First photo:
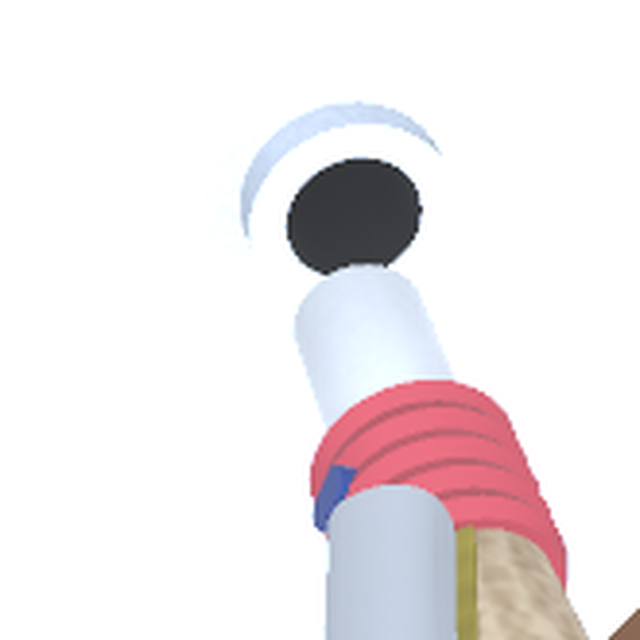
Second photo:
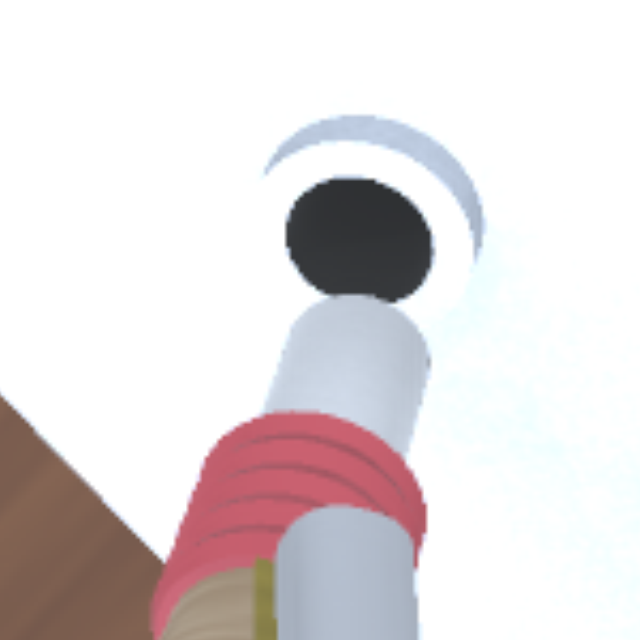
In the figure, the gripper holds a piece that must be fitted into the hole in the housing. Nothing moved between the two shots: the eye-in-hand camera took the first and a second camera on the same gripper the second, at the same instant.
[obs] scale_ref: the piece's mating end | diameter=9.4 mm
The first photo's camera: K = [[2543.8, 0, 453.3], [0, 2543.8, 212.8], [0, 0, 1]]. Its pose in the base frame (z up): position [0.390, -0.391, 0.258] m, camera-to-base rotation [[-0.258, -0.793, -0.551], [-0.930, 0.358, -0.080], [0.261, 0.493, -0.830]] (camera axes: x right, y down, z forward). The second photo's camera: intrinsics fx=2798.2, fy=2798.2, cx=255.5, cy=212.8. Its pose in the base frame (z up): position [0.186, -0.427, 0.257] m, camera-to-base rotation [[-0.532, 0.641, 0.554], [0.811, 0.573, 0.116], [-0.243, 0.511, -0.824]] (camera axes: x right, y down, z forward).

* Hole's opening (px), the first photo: (354, 219)
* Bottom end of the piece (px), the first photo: (357, 317)
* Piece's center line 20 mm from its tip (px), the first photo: (425, 496)
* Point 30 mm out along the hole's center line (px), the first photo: (461, 451)
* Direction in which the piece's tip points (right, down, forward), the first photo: [-0.25, -0.53, 0.81]
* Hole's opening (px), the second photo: (359, 242)
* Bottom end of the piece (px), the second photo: (358, 353)
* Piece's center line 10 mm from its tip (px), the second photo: (331, 442)
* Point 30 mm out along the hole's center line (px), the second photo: (250, 509)
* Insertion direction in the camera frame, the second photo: [0.24, -0.51, 0.82]
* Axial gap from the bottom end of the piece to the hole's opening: 11 mm
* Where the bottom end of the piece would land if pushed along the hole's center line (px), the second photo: (394, 260)
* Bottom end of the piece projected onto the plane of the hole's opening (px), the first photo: (322, 236)
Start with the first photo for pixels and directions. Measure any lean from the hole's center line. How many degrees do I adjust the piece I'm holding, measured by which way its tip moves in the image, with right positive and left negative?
-2°
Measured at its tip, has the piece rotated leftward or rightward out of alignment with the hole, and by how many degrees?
Rightward, 2°
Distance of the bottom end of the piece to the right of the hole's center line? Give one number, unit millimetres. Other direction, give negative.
-3
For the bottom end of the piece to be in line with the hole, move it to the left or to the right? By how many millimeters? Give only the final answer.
Right, 3 mm
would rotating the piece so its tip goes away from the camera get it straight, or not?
yes
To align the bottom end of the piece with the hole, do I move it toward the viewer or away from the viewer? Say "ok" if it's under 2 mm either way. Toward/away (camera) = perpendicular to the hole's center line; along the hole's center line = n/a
ok
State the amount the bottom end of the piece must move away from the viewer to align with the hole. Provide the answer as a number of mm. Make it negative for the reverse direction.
0
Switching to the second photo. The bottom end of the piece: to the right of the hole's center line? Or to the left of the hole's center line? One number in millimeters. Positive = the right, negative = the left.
+3
